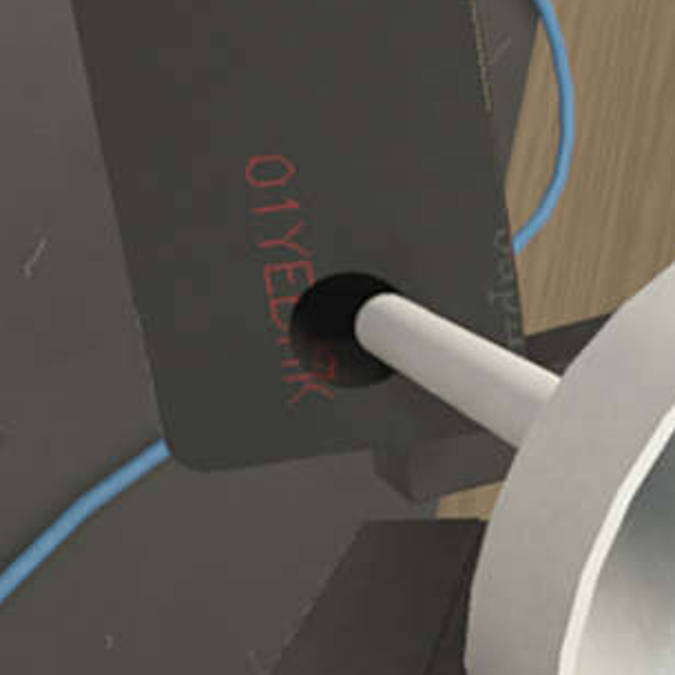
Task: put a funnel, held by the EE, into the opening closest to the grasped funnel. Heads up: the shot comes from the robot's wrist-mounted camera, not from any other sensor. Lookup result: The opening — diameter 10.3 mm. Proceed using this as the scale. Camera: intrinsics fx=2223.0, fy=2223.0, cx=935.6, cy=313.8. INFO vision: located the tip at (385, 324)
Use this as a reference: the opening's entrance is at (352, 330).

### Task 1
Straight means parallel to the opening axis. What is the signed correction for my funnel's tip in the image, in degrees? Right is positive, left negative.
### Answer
23.2°
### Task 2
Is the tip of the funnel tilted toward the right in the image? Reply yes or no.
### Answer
no
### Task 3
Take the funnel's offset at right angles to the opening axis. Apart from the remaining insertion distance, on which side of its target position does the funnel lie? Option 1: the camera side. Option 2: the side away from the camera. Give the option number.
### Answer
1
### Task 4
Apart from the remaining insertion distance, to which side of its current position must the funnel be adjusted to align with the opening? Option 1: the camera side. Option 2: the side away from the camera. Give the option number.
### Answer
2
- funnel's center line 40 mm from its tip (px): (619, 459)
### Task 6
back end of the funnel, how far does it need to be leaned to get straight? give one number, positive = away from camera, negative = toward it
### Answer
+6.5°
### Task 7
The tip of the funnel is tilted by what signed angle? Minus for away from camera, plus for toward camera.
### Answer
-6.5°
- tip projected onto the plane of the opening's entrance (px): (386, 306)
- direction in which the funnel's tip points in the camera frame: [-0.59, -0.22, 0.78]
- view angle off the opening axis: 18.6°
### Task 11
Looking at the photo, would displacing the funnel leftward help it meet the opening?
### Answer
Yes
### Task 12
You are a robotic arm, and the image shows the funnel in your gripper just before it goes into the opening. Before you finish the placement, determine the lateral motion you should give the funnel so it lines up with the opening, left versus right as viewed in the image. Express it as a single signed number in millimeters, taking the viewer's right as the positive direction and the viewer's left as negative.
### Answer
-2.6 mm
